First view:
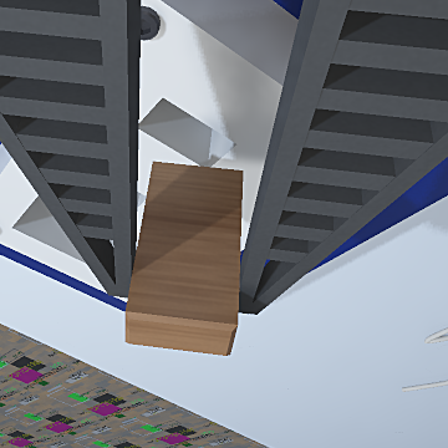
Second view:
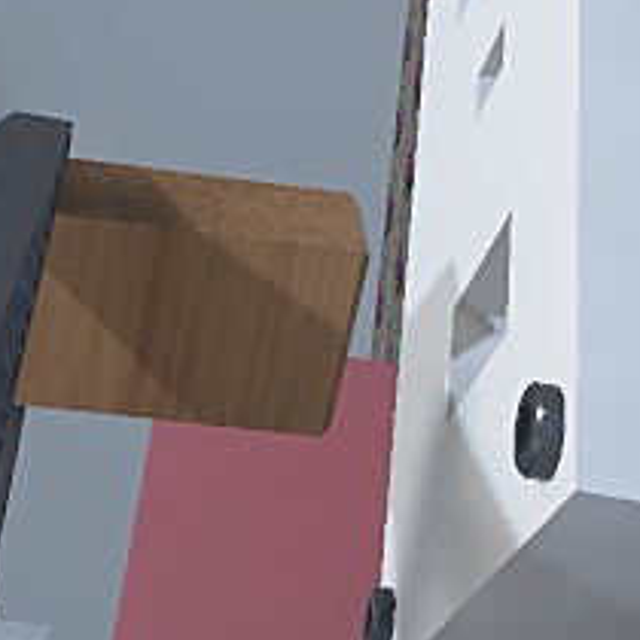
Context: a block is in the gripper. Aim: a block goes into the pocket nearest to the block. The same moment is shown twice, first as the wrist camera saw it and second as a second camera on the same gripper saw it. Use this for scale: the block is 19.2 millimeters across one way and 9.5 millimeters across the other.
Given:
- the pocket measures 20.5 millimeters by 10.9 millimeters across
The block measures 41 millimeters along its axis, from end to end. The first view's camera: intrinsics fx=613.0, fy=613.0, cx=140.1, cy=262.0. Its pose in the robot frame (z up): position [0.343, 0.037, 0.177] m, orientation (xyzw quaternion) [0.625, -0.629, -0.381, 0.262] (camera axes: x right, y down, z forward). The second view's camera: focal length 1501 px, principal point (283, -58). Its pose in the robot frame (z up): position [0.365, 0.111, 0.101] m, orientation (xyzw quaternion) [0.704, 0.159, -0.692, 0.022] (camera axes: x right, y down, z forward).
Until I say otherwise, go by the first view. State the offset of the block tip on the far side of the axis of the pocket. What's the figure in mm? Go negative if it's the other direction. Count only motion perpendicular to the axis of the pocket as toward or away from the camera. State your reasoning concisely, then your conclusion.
The first view: tip at (196, 179), pocket at (186, 135)
The second view: tip at (346, 315), pocket at (478, 320)
Let g be the gap along the axis, d the offset away from the first view's camera, and s the offset to the right in the first view
s ≈ 3.5 mm
In the first view it looks 9.0 mm out along the axis: 0.68 g + 0.73 d - 0.01 s = 9.0
In the second view it looks 11.5 mm out along the axis: 0.98 g + 0.17 d + 0.12 s = 11.5
Solving: g = 10.9 mm, d = 2.2 mm
So: +2.2

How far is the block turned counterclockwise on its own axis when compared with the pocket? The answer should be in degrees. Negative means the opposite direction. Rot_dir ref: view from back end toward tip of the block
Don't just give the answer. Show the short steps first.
Across its tip, its midline runs from (156, 175) to (236, 184)
Matched to the pocket, that would run from (163, 159) to (227, 199)
So it's rolled about 32° counterclockwise
So: +32

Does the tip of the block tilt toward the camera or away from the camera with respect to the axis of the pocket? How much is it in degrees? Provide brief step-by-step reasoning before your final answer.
If it were straight, the block would be seen about 47° from end-on
It's seen about 42° from end-on
Its back end leans 47 - 42 = 5° toward the camera, so its tip points away from the camera
So: away, 5°

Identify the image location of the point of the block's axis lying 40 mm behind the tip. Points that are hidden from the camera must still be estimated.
(179, 331)

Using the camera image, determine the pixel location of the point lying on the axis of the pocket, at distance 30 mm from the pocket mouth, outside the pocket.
(170, 240)

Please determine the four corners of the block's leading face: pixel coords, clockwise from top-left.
(157, 162), (238, 170), (233, 197), (155, 188)

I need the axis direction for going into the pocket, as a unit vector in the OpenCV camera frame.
[0.15, -0.81, 0.57]

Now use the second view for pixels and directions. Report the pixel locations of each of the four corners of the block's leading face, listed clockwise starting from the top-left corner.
(360, 208), (370, 256), (331, 423), (324, 369)

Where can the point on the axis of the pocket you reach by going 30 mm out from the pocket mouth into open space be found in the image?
(138, 257)

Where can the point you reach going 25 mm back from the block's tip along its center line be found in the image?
(65, 282)

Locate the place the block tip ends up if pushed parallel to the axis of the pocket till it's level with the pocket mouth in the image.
(466, 337)

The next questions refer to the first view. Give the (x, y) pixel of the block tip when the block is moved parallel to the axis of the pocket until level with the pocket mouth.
(200, 144)

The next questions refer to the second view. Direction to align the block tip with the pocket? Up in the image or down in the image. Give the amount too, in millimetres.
up, 1.6 mm
